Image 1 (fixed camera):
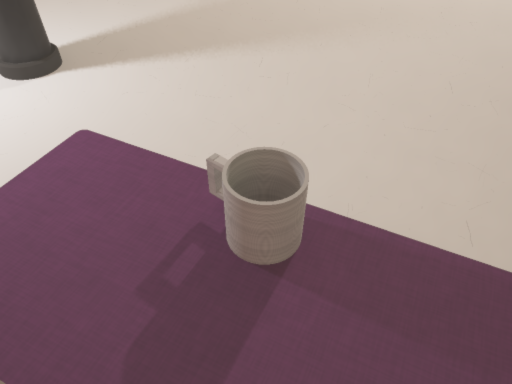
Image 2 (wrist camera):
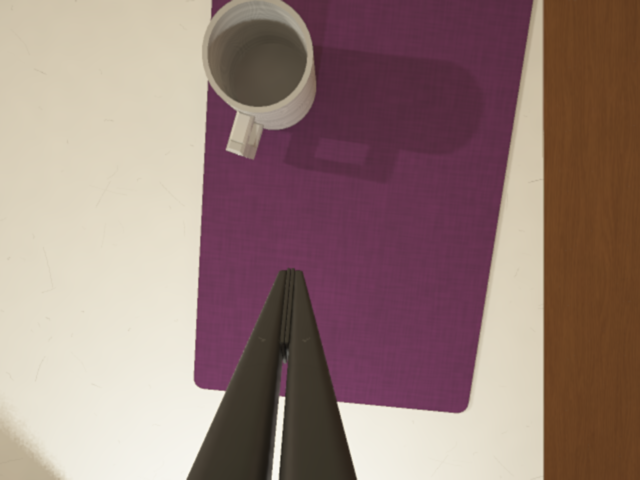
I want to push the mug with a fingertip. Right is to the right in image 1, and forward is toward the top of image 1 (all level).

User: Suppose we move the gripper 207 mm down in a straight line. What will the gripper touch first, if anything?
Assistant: Nothing
